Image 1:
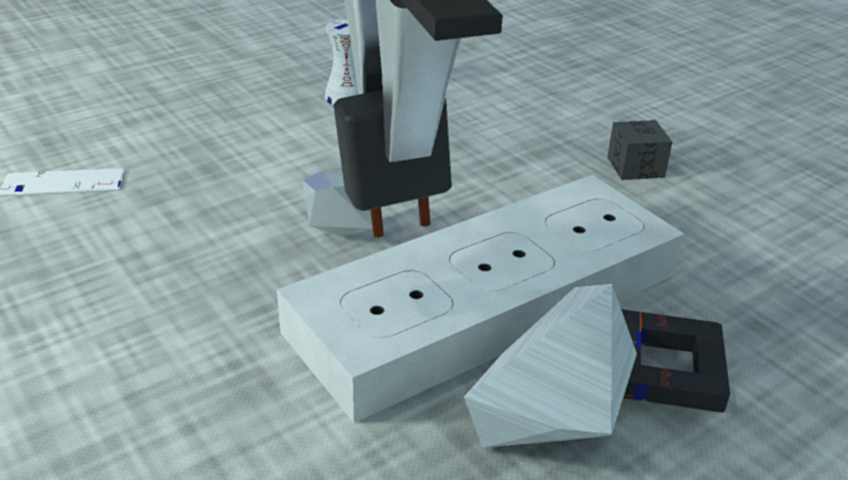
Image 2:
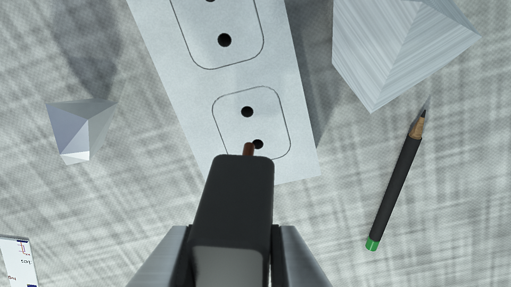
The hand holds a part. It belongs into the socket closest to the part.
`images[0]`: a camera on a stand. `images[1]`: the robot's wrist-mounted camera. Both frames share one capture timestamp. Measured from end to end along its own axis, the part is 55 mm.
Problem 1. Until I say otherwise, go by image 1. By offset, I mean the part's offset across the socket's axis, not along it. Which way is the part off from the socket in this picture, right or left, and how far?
Right, 2 mm
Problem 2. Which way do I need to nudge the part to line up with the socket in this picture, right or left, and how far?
Left, 2 mm
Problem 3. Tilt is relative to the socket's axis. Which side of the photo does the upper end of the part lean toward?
The left.
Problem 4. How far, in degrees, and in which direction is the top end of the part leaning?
6° to the left
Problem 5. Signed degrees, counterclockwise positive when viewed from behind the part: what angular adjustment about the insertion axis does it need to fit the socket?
+15
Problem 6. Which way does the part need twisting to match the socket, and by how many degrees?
Counterclockwise, 15°
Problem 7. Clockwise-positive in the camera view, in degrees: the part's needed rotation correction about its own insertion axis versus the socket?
-15°
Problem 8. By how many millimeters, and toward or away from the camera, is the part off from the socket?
1 mm away from the camera.
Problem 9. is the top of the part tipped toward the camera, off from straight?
no
